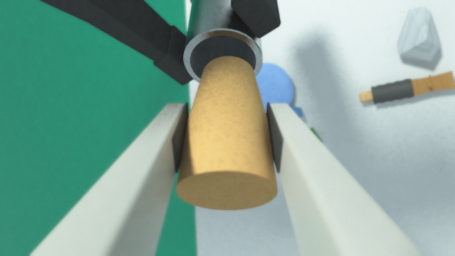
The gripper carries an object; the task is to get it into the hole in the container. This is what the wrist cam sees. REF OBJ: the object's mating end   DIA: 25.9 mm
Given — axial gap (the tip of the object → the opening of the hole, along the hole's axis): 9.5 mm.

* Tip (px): (228, 77)
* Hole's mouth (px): (223, 63)
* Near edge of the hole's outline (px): (223, 35)
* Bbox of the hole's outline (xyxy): [190, 35, 256, 86]
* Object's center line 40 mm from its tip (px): (227, 174)
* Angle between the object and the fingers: 27°
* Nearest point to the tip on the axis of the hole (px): (222, 80)
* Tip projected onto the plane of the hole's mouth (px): (228, 59)
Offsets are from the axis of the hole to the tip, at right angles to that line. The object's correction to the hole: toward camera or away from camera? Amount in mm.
Away from camera, 2 mm.
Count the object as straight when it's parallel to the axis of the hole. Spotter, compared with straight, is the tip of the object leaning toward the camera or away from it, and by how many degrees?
Away from the camera, 2°
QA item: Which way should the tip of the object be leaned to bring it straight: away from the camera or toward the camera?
The tip should be leaned 2° toward the camera.
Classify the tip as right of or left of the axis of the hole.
Right
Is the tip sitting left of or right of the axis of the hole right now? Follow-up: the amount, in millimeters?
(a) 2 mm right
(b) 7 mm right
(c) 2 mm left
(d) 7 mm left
a
